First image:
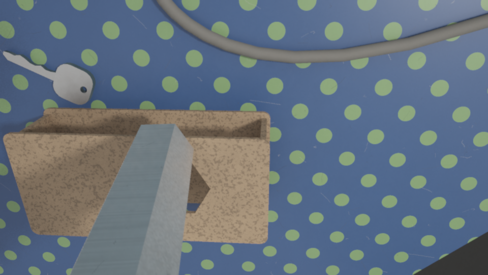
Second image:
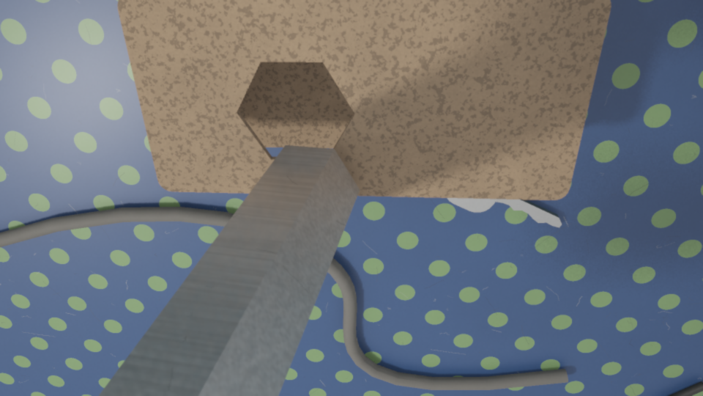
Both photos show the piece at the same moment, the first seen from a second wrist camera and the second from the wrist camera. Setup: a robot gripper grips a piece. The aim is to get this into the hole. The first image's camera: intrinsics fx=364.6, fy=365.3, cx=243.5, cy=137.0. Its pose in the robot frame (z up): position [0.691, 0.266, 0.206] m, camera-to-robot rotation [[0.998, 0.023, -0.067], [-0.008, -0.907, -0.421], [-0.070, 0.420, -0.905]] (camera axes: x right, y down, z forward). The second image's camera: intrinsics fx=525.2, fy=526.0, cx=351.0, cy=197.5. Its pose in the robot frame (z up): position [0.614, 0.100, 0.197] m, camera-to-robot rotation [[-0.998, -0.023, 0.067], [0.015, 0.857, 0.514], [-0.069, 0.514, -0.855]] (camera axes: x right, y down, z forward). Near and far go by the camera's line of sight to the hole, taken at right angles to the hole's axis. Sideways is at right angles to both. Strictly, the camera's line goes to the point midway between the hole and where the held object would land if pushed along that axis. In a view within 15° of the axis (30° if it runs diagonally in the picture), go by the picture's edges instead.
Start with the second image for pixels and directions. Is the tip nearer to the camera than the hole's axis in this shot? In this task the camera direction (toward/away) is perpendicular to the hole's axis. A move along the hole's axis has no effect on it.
no
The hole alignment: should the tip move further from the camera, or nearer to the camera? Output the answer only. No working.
nearer
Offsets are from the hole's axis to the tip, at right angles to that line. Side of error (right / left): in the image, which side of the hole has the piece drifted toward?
Right
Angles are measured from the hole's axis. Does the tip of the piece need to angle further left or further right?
Further left
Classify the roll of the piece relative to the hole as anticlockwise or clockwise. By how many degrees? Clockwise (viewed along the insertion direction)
0°
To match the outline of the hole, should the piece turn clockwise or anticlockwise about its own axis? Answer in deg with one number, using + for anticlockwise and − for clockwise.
0
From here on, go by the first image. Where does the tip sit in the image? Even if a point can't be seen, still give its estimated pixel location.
(161, 149)
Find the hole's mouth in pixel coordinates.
(175, 187)
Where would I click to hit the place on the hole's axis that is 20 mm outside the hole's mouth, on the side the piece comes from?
(165, 210)
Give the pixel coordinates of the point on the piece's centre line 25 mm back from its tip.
(153, 175)
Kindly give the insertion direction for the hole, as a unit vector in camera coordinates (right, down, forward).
[0.07, -0.42, 0.90]
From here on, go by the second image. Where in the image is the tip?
(312, 183)
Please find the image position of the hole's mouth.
(295, 113)
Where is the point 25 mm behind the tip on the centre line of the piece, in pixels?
(289, 225)
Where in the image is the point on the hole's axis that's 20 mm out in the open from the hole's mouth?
(283, 140)
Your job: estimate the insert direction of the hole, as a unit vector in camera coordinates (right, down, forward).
[0.07, -0.51, 0.85]
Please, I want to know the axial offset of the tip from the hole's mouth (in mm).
2.2
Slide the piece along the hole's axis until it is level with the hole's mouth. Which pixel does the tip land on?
(313, 180)
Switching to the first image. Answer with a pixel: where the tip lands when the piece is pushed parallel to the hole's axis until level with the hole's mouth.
(162, 147)
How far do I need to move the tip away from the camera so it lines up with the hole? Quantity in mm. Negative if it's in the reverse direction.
18.7
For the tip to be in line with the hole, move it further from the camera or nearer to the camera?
further
